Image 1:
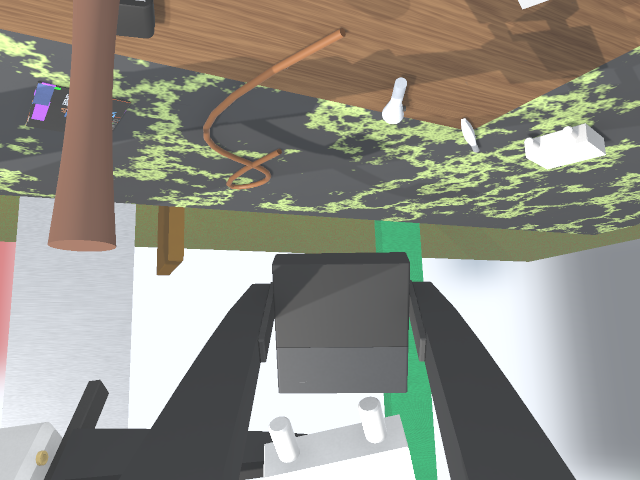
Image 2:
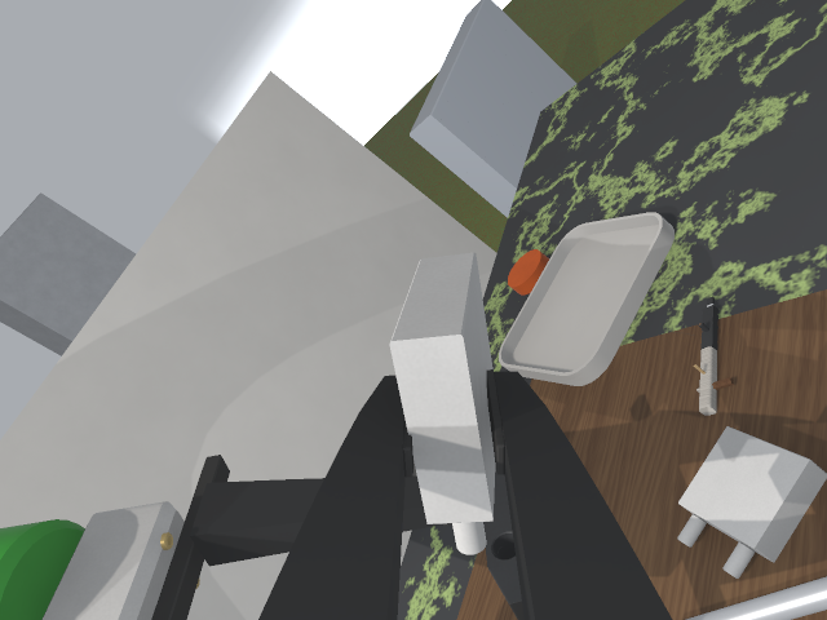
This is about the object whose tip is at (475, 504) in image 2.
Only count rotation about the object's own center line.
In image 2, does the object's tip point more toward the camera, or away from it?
away
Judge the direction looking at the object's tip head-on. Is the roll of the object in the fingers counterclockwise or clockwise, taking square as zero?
counterclockwise
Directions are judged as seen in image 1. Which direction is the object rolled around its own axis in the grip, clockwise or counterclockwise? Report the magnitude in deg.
counterclockwise, 6°
